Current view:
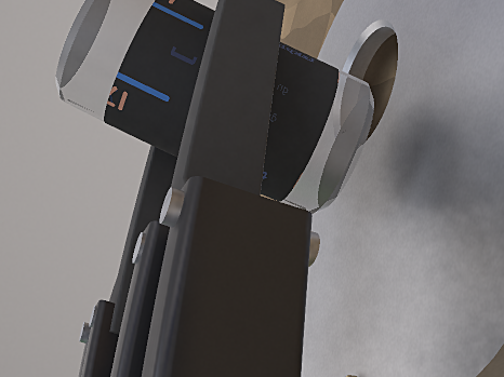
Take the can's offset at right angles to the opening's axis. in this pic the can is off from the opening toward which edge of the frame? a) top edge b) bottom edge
b
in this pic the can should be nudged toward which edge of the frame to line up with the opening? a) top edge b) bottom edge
a
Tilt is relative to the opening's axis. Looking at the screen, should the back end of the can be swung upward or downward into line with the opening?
downward
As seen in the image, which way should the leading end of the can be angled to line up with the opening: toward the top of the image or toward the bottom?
top
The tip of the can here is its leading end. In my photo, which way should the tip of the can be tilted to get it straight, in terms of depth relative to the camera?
Away from the camera
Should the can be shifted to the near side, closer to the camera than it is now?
No
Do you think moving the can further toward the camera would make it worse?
Yes
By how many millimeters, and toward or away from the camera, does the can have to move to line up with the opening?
24 mm away from the camera.
